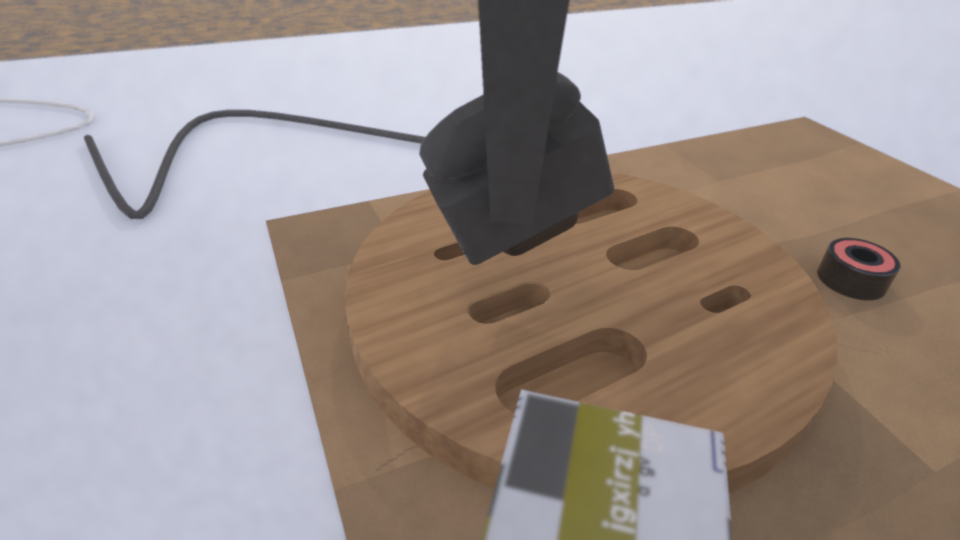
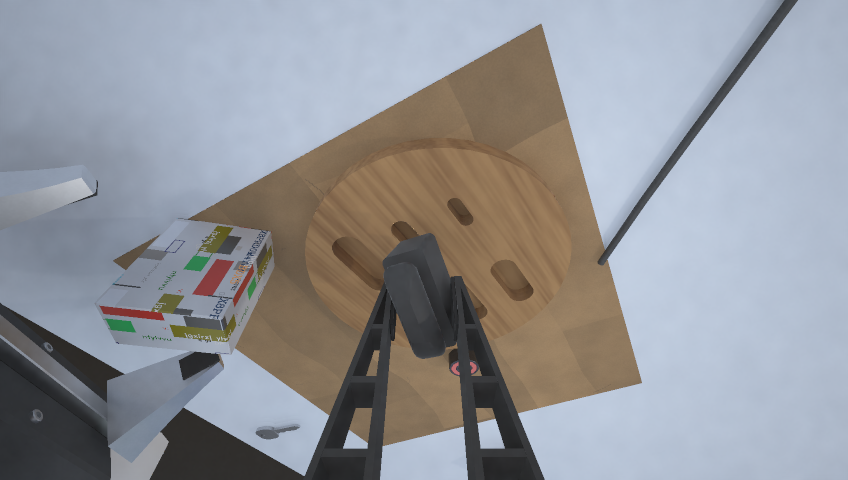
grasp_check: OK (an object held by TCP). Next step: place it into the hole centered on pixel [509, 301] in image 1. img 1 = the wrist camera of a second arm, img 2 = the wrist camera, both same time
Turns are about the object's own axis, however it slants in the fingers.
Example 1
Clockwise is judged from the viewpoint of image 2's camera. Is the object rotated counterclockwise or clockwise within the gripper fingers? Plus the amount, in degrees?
21 degrees counterclockwise
